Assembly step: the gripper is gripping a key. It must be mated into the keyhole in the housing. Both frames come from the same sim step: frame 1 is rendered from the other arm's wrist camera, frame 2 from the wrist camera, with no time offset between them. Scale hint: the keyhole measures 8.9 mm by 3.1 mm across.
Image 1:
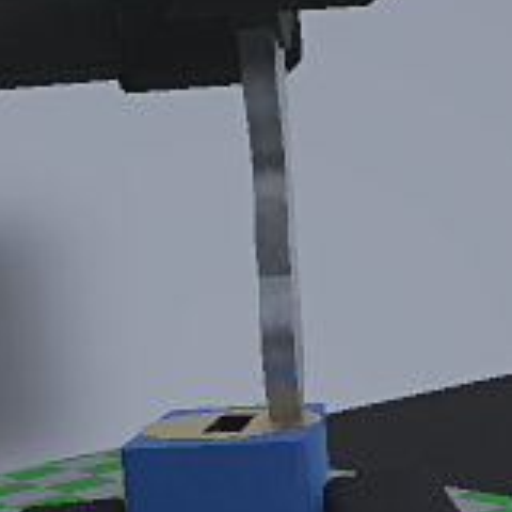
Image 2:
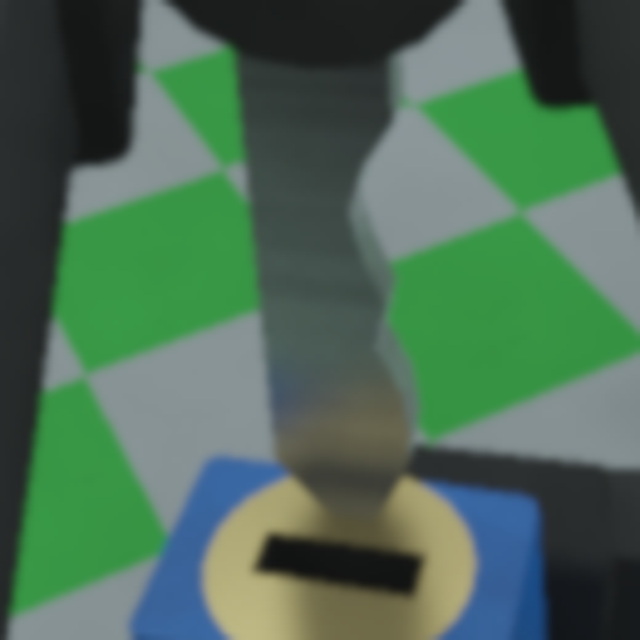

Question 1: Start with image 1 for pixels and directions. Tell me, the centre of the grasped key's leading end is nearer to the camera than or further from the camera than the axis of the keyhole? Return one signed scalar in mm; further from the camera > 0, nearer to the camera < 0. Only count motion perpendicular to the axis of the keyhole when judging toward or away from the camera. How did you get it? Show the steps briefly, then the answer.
Image 1: tip at (287, 418), keyhole at (230, 423)
Image 2: tip at (358, 501), keyhole at (338, 564)
Let g be the gap along the axis, d the offset away from image 1's camera, and s the offset to the right in image 1
s ≈ 4.4 mm
In image 1 it looks 0.1 mm out along the axis: 0.99 g + 0.15 d = 0.1
In image 2 it looks 1.4 mm across the axis (right is positive): -0.98 d + 0.19 s = 1.4
Solving: g = 0.2 mm, d = -0.6 mm
So: -0.6
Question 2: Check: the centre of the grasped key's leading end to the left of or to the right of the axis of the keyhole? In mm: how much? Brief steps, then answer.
Tip at (287, 418), keyhole at (230, 423)
Gap along the axis ≈ 0.1 mm
Pushed straight in, it lands at (287, 420)
Its miss has a component of 56.9 px to the right
Scale that way ≈ 12.85 px/mm
Offset = 56.9 / 12.85 = 4.4 mm
So: Right, 4.4 mm
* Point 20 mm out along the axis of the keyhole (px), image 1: (211, 161)
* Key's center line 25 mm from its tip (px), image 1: (265, 84)
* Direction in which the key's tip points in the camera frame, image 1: [0.07, 0.98, 0.17]
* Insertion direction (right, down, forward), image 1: [0.07, 0.98, 0.17]
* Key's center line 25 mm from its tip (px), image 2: (322, 95)
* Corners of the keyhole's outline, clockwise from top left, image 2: (267, 531), (427, 555), (415, 599), (249, 573)
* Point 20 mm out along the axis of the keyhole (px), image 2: (308, 233)
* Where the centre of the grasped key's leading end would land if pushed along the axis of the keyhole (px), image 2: (358, 503)
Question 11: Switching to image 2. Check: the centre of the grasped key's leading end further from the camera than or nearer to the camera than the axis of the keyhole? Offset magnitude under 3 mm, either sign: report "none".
Further
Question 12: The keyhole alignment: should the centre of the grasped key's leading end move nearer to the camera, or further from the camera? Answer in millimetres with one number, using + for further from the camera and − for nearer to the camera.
-4.3
